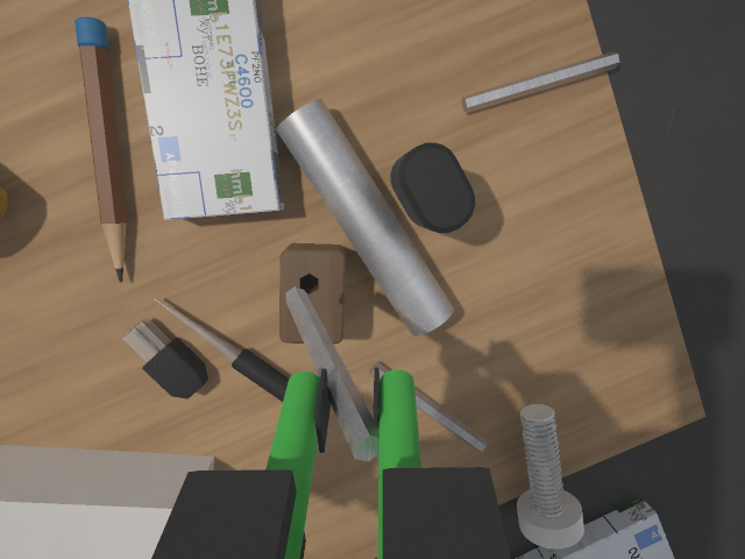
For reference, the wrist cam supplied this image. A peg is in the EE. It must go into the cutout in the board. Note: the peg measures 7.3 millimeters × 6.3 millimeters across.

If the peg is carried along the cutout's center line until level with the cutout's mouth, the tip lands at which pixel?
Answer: (302, 279)
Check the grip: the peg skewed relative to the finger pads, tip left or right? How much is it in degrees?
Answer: 22° left
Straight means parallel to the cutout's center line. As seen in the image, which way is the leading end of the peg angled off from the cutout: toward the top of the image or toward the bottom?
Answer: top
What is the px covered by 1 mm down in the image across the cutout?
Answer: 2.4
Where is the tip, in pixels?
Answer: (295, 296)
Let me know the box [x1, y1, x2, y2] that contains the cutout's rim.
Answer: [300, 274, 318, 293]
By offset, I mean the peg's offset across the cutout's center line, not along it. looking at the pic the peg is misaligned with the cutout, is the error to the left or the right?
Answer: to the left
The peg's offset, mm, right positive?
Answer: -2.5 mm
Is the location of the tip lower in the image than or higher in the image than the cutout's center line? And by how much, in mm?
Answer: 2.2 mm higher
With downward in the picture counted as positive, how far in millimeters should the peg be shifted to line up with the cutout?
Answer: +2.2 mm
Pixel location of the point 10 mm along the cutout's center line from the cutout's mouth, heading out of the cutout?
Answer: (307, 289)
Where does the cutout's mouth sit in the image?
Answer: (309, 284)
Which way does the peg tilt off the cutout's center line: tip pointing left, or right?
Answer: Left
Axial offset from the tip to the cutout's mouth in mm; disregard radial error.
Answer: Hard to tell when looking along the axis: roughly 25 to 45 mm. A side view would settle it.
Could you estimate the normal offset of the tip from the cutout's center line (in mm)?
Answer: 3.3
